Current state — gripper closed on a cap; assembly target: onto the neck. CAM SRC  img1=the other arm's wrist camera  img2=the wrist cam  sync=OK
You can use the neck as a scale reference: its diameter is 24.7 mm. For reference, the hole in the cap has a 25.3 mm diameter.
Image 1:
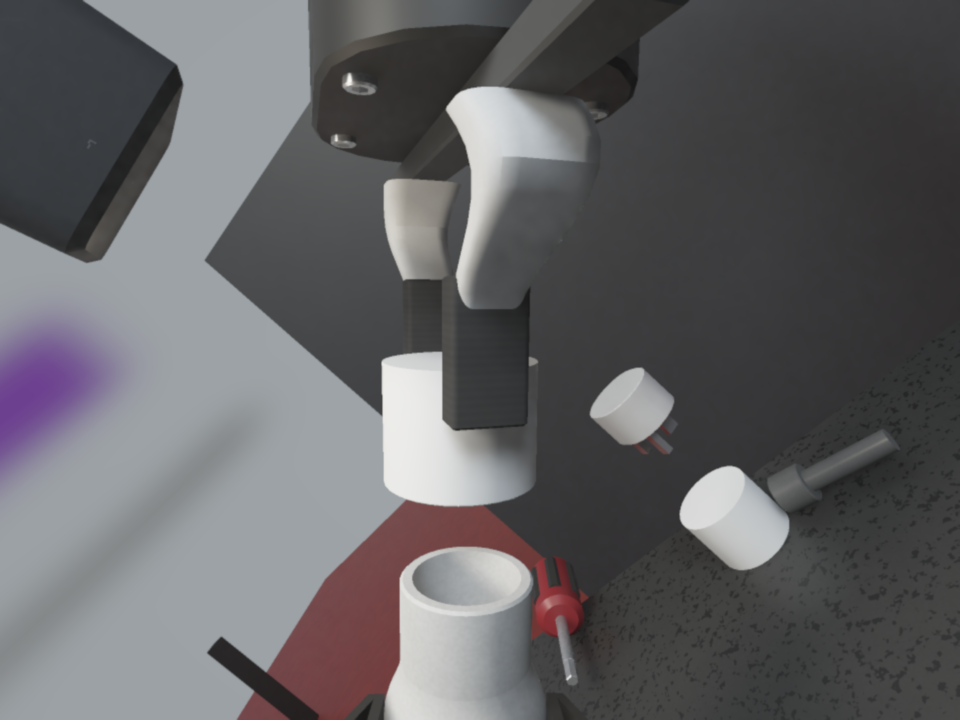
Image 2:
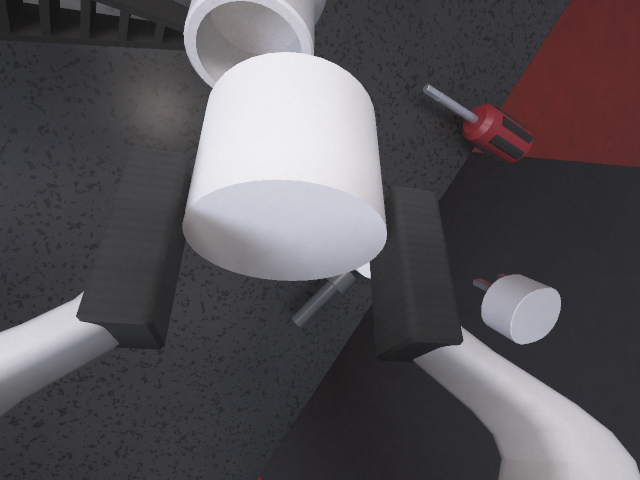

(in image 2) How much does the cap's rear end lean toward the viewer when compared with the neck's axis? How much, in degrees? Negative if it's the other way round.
0

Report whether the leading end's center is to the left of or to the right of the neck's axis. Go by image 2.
Right

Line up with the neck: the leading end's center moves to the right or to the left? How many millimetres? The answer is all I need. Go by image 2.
8.9 mm left

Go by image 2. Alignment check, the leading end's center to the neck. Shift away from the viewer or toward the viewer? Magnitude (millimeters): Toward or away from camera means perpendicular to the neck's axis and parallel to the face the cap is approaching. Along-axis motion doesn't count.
1.6 mm toward
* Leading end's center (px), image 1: (460, 478)
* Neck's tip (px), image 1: (466, 575)
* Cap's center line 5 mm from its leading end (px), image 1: (460, 453)
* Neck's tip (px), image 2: (250, 55)
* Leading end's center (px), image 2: (292, 127)
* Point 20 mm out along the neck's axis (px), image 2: (239, 131)
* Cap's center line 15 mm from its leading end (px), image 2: (288, 194)
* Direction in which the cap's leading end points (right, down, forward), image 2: [0.00, -0.87, 0.49]
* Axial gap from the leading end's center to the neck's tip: 15.7 mm
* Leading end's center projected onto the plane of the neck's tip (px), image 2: (294, 70)
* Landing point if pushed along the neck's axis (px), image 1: (460, 553)
